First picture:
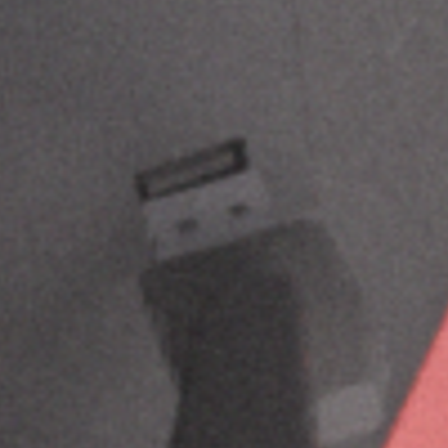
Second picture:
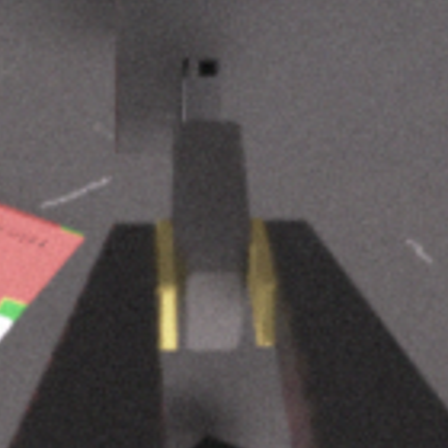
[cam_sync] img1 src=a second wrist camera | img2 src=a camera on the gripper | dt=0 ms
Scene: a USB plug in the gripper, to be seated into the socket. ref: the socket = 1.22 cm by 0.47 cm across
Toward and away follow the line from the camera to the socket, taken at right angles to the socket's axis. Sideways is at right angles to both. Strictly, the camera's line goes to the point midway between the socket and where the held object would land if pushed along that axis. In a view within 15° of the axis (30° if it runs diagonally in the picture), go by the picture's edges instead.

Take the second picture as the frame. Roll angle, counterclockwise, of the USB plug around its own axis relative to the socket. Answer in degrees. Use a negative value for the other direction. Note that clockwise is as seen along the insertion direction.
+2
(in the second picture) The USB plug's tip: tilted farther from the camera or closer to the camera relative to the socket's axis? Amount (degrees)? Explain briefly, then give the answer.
Tip at (199, 113)
30 mm back along its center line: (211, 281)
If it were straight, that would be at (196, 305)
The difference has a component of 21.6 px closer to the camera
At about 5.13 px/mm, that's 21.6 / 5.13 = 4.2 mm
Its tail end leans asin(4.2 / 30) = 8° that way, so its tip points farther from the camera
So: farther, 8°
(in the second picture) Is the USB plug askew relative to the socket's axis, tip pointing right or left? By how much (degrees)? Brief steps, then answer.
Tip at (199, 113)
30 mm back along its center line: (211, 281)
If it were straight, that would be at (196, 305)
The difference has a component of 14.2 px right
At about 8.83 px/mm, that's 14.2 / 8.83 = 1.6 mm
Its tail end leans asin(1.6 / 30) = 3° that way, so its tip points left
So: left, 3°
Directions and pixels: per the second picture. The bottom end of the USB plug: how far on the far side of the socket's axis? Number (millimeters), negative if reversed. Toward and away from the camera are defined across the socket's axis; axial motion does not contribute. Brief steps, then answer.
The second picture: tip at (199, 113), socket at (198, 91)
The first picture: tip at (201, 203), socket at (192, 172)
Let g be the gap along the axis, d the offset away from the second picture's camera, and s the offset to the right in the second picture
s ≈ 0.2 mm
In the second picture it looks 2.8 mm out along the axis: 0.72 g + 0.69 d = 2.8
In the first picture it looks -1.2 mm across the axis (right is positive): 0.94 d + 0.33 s = -1.2
Solving: g = 5.2 mm, d = -1.3 mm
So: -1.3
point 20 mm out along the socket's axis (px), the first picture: (278, 285)
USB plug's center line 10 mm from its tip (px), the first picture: (229, 261)
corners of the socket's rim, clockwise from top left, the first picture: (134, 173), (244, 134), (249, 170), (140, 209)
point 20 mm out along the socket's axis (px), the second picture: (196, 209)
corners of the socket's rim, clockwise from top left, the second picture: (182, 57), (219, 59), (213, 123), (178, 122)
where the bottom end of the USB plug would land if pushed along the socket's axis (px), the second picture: (200, 84)
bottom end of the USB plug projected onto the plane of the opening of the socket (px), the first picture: (180, 175)
